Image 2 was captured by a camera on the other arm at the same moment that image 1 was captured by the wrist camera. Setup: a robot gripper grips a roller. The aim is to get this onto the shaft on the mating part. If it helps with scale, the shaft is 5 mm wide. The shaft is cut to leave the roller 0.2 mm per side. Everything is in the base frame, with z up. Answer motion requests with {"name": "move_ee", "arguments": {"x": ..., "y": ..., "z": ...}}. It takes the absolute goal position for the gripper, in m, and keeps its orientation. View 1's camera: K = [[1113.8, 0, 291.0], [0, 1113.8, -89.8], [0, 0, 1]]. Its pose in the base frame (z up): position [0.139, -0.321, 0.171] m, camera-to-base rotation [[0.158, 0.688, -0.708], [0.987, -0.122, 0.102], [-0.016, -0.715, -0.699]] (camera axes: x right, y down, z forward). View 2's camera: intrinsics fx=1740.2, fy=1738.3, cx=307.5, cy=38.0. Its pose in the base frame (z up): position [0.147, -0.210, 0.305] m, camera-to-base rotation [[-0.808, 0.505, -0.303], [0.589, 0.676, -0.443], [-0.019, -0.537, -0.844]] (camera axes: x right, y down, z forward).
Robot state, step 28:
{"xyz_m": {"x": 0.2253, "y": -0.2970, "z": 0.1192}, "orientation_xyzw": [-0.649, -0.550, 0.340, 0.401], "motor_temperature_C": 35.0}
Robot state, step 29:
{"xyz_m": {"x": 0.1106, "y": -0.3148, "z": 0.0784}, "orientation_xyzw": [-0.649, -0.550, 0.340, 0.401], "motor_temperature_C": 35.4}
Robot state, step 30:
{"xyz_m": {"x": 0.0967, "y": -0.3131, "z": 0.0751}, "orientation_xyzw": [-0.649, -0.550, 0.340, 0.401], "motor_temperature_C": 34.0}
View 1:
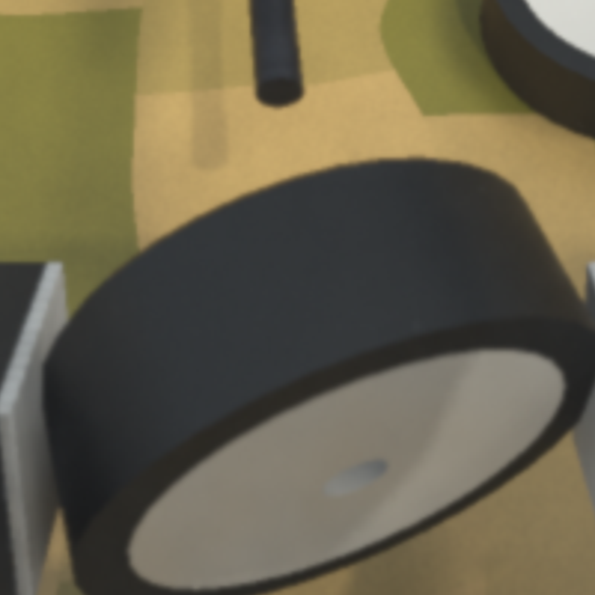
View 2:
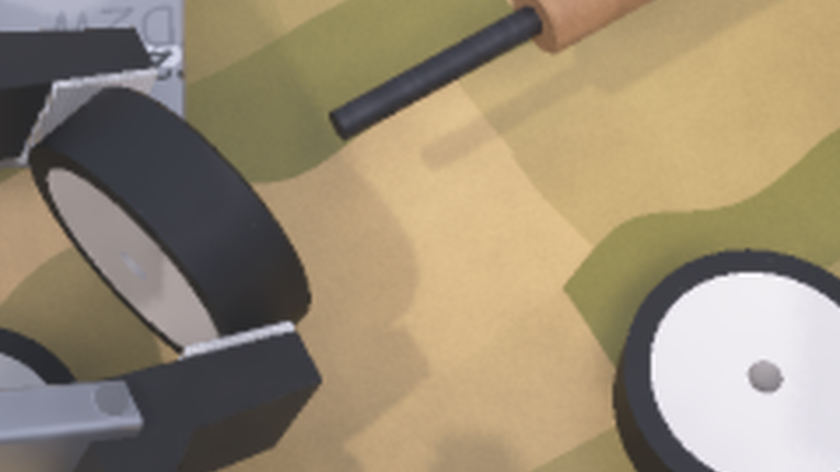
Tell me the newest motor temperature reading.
34.0 C

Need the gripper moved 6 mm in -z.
{"name": "move_ee", "arguments": {"x": 0.0967, "y": -0.3131, "z": 0.0691}}

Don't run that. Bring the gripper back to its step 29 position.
{"name": "move_ee", "arguments": {"x": 0.1106, "y": -0.3148, "z": 0.0784}}

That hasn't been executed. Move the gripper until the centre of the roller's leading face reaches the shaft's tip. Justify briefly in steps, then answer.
Now at {"x": 0.0967, "y": -0.3131, "z": 0.0751}
Move by {"x": -0.0225, "y": 0.0021, "z": 0.0011}
x: 0.0967 - 0.0225 = 0.0742
y: -0.3131 + 0.0021 = -0.3110
z: 0.0751 + 0.0011 = 0.0762
Answer: {"name": "move_ee", "arguments": {"x": 0.0742, "y": -0.3110, "z": 0.0762}}
